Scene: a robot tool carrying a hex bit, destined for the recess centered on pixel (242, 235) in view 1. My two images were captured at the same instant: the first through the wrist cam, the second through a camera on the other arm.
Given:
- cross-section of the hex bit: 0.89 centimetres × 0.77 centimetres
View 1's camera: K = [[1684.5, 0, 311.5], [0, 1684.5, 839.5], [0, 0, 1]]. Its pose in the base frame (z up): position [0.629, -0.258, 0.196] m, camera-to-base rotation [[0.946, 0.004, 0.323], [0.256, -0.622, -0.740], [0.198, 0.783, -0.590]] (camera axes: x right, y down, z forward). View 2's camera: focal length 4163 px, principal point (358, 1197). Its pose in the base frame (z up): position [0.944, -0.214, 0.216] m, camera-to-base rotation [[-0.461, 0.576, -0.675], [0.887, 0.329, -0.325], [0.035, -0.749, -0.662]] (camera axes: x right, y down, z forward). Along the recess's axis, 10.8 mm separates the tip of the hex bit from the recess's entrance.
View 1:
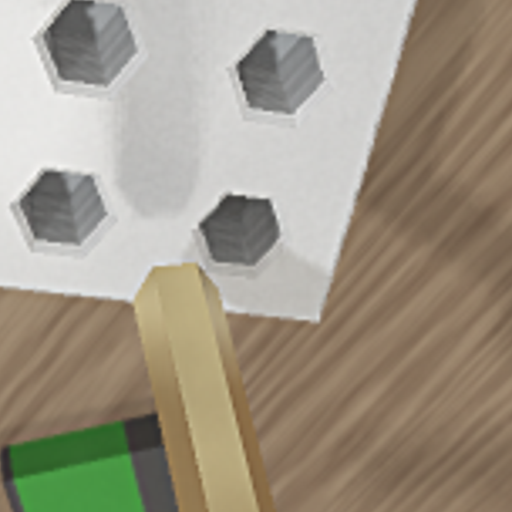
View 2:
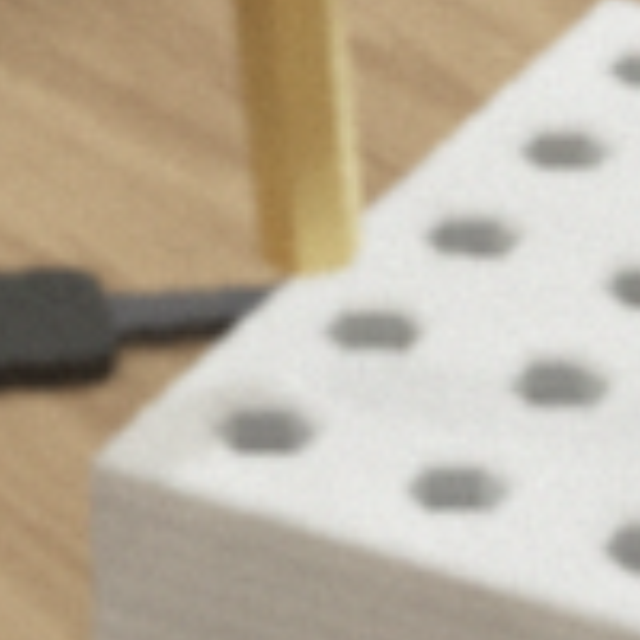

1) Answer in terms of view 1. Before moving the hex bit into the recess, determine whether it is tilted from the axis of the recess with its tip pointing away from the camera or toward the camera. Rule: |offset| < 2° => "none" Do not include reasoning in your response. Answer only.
Toward

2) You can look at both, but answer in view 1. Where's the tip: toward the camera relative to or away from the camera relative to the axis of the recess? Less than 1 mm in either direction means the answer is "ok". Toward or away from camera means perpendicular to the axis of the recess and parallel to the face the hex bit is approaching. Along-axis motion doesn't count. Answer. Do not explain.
Toward

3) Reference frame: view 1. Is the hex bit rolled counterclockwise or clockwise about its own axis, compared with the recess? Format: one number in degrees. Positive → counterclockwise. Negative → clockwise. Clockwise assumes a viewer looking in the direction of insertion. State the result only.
15
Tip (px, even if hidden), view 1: (175, 290)
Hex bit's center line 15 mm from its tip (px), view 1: (200, 397)
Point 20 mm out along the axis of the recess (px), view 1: (277, 349)
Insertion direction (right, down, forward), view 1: [-0.20, -0.78, 0.59]
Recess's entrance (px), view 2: (266, 423)
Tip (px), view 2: (313, 259)
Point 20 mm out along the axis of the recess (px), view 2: (271, 204)
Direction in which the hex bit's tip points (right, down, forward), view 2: [0.09, 0.76, 0.65]
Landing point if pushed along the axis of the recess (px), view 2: (310, 374)
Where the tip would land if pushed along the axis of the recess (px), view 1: (159, 230)

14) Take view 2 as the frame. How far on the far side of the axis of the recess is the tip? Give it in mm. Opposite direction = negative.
8.2

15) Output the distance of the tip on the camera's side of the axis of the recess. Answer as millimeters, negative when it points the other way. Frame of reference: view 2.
-8.2

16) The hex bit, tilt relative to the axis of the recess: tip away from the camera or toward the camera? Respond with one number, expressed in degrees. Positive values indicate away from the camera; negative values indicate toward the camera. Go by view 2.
-1
